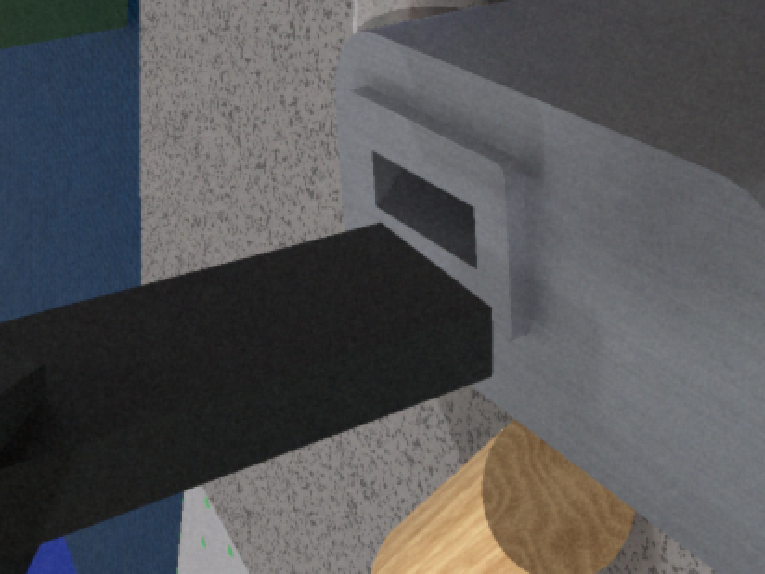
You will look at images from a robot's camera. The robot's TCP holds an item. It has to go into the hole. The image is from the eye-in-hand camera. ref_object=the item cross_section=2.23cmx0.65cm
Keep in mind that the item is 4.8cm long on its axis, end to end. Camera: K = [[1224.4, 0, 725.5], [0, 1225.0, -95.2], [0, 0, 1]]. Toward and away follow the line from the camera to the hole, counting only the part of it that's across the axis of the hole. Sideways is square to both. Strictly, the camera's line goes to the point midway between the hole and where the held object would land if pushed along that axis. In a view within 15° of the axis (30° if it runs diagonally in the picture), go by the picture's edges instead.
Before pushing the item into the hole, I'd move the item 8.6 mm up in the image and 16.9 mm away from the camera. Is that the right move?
No. Swing the item's rear end 3° down in the image, pivoting on its tip. Then make that move, and guide it straight in.

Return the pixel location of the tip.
(434, 293)

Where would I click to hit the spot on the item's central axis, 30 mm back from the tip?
(84, 402)

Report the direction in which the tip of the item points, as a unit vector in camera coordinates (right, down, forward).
[0.76, -0.08, 0.64]

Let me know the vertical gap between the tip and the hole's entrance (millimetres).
9.1 mm

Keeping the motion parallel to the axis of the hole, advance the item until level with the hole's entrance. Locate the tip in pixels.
(516, 263)

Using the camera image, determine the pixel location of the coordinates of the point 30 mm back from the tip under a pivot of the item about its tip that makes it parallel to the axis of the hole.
(90, 421)
